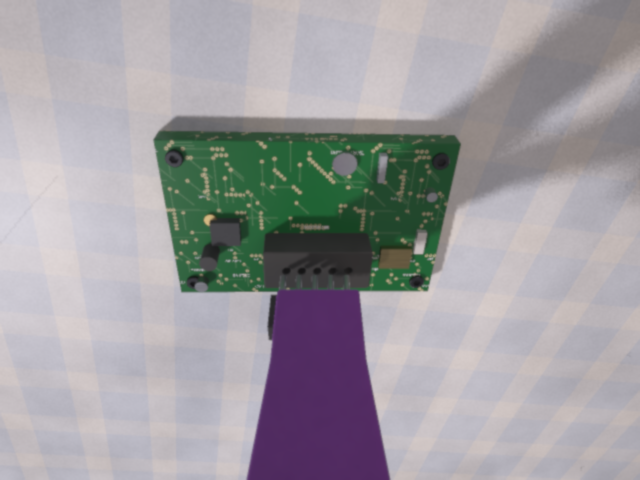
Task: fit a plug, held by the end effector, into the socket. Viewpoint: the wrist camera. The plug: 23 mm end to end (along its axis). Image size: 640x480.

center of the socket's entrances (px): [317, 271]
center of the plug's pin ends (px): [314, 277]
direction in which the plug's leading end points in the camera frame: [0.00, -0.65, 0.76]
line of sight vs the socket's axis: 39°
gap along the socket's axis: 3.3 mm
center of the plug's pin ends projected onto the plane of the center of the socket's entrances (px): [314, 270]
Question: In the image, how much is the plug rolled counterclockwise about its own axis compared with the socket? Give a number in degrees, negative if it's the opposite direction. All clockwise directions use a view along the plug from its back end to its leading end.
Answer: +2
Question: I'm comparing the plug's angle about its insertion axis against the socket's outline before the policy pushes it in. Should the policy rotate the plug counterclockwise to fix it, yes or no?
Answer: No.
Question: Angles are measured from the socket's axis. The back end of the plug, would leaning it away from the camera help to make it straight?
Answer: No
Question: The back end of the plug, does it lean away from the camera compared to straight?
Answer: Yes
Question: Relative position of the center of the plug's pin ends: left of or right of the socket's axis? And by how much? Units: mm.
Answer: left, 1.1 mm
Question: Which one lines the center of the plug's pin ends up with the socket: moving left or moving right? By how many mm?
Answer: right, 1.1 mm
